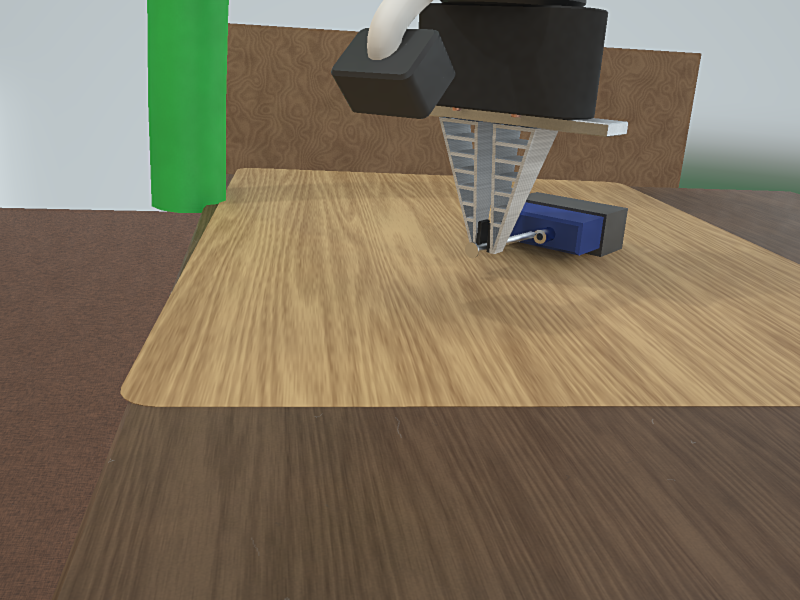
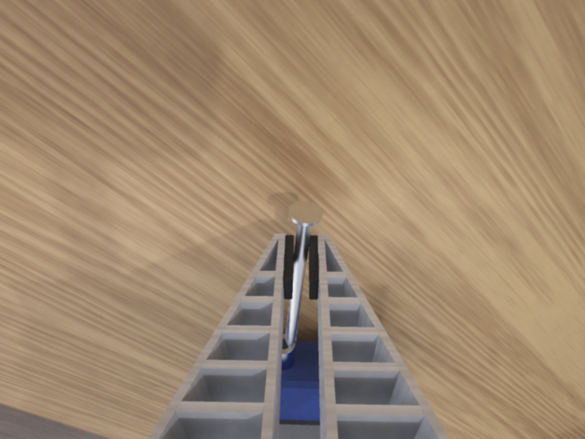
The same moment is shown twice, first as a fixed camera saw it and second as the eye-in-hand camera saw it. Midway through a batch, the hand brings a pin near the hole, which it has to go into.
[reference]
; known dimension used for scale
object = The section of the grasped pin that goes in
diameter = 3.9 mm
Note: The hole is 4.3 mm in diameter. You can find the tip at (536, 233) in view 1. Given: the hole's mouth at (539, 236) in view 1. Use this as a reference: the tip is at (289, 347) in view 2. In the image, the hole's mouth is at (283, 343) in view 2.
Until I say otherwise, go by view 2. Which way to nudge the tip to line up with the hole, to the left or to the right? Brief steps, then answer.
Tip at (289, 347), hole at (283, 343)
Gap along the axis ≈ 0.2 mm
Pushed straight in, it lands at (289, 348)
Its miss has a component of 6.2 px to the right
Scale that way ≈ 2.79 px/mm
Offset = 6.2 / 2.79 = 2.2 mm
=> left

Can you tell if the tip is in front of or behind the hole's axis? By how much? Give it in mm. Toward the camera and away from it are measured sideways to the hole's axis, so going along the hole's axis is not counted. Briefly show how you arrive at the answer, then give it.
View 2: tip at (289, 347), hole at (283, 343)
View 1: tip at (536, 233), hole at (539, 236)
Let g be the gap along the axis, d the offset away from view 2's camera, and s the offset to the right in view 2
s ≈ 2.2 mm
In view 2 it looks -1.3 mm out along the axis: 0.52 g + 0.85 d - 0.01 s = -1.3
In view 1 it looks -2.4 mm across the axis (down is positive): 0.91 d - 0.42 s = -2.4
Solving: g = 0.2 mm, d = -1.6 mm
=> in front, 1.6 mm

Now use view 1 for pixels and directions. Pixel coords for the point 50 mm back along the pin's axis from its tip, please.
(486, 246)

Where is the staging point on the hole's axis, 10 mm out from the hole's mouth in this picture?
(531, 239)

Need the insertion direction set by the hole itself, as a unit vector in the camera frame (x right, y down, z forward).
[0.62, -0.21, 0.75]

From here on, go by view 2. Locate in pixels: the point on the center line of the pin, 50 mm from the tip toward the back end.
(301, 249)

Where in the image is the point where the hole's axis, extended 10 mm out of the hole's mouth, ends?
(283, 328)

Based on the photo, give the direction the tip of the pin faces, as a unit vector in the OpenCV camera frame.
[-0.07, 0.74, 0.66]

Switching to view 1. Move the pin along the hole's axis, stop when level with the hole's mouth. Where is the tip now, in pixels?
(536, 233)
